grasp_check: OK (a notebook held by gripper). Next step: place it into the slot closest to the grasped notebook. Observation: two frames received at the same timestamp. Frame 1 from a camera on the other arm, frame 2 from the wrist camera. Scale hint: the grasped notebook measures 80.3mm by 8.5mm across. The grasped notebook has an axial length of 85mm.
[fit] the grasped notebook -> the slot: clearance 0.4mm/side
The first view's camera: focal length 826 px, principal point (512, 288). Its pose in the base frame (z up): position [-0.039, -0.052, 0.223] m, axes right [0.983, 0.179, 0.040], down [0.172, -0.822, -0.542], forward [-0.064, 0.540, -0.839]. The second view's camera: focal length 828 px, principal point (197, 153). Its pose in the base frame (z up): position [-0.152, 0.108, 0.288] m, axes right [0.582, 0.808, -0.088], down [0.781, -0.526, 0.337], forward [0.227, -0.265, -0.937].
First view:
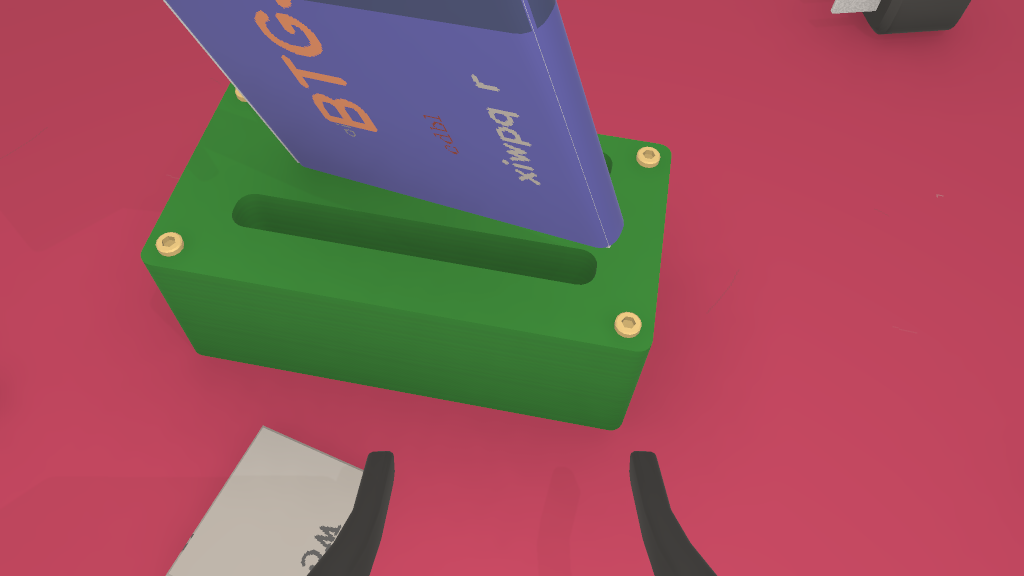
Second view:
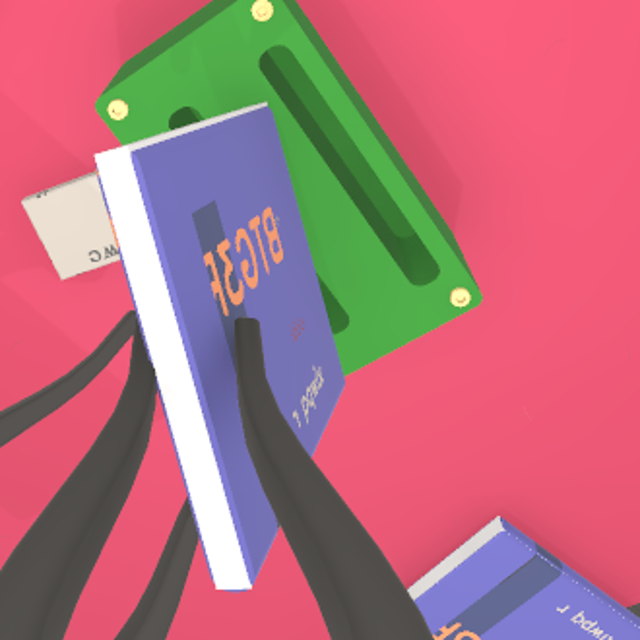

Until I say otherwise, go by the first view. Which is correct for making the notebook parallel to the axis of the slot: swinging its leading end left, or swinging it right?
Left
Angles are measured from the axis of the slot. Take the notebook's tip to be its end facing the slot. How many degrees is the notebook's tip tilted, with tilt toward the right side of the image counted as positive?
18.7°
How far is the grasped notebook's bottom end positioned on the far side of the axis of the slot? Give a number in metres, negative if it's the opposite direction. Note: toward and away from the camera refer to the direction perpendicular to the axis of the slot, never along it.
+0.0041
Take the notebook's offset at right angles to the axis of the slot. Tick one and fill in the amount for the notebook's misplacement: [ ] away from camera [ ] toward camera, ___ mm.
Away from camera, 4.1 mm
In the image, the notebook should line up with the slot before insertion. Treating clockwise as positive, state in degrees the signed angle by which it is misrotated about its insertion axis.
+16.9°
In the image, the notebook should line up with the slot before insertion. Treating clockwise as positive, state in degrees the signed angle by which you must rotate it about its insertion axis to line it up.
-16.9°
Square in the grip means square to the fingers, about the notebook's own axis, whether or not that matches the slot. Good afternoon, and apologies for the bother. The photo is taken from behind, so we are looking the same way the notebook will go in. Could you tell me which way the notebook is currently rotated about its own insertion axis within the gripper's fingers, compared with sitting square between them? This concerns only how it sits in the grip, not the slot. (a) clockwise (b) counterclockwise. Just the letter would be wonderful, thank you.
b
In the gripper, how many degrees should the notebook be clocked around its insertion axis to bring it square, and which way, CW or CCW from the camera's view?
16.5° CW
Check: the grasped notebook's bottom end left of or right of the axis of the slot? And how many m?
Right, 0.0080 m
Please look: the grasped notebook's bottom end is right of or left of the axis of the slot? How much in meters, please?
Right, 0.0080 m
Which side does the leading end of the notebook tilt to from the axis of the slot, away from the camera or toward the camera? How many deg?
Away, 1.5 degrees
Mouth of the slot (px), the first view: (412, 238)
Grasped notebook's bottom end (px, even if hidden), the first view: (447, 189)
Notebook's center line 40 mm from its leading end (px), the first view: (366, 54)
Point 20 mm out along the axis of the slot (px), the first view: (406, 178)
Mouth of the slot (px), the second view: (262, 225)
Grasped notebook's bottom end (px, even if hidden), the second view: (294, 249)
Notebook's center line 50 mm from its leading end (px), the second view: (237, 309)
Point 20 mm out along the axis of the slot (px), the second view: (260, 258)
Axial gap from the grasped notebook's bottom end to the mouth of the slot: 0.0110 m
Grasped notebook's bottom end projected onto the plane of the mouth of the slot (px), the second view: (293, 232)
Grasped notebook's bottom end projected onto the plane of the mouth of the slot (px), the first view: (448, 220)
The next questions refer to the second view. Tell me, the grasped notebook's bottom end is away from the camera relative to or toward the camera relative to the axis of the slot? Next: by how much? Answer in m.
Away, 0.0020 m
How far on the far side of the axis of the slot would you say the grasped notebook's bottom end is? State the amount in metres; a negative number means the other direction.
+0.0020
